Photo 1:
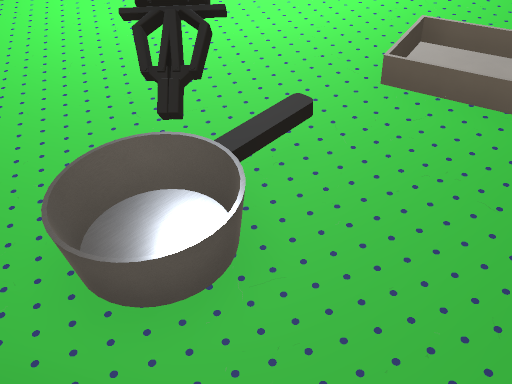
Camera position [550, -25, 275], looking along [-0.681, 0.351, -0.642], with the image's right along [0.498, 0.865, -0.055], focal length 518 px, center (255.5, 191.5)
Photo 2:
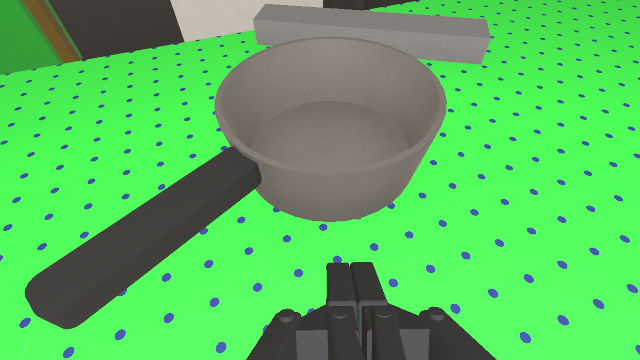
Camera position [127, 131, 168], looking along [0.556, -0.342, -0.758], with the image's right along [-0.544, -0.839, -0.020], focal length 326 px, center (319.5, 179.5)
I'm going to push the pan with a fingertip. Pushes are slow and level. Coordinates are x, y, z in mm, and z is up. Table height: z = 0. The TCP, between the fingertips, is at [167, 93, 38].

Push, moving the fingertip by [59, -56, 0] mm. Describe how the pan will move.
It slides, and turns counterclockwise by about 10° (seen from above).

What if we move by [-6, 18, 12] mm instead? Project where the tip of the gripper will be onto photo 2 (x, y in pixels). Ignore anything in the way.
[320, 310]

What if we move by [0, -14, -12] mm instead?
[373, 278]

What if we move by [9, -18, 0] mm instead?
[369, 247]

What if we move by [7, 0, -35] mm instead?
[338, 302]

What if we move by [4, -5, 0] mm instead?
[354, 271]

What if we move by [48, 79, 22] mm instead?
[94, 269]
